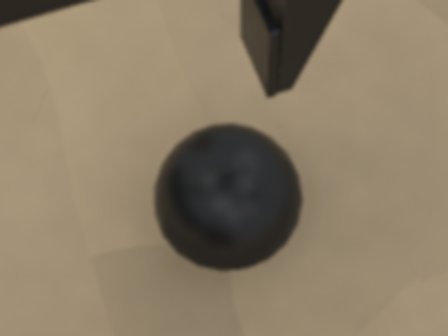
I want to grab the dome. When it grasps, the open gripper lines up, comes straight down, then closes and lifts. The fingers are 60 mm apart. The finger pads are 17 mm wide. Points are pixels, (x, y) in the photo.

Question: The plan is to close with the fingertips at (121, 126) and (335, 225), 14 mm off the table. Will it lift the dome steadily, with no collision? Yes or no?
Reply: No
